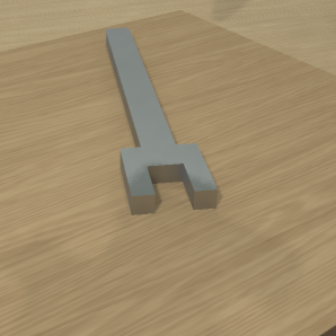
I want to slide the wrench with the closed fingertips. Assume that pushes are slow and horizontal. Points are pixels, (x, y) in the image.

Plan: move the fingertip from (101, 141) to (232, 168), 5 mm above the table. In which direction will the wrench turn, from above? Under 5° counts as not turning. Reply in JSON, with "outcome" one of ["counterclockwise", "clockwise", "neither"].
{"outcome": "counterclockwise"}

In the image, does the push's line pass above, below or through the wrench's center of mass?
Below it
